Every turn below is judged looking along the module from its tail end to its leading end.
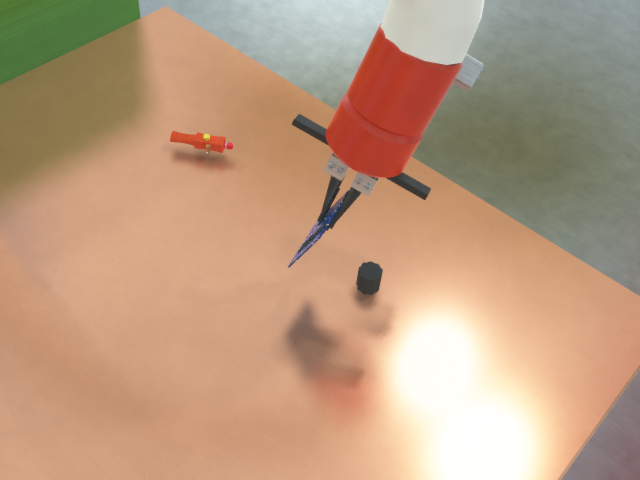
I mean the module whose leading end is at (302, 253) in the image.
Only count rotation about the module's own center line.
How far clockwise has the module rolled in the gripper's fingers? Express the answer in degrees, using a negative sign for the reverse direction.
-11

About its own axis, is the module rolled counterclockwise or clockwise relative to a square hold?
Counterclockwise
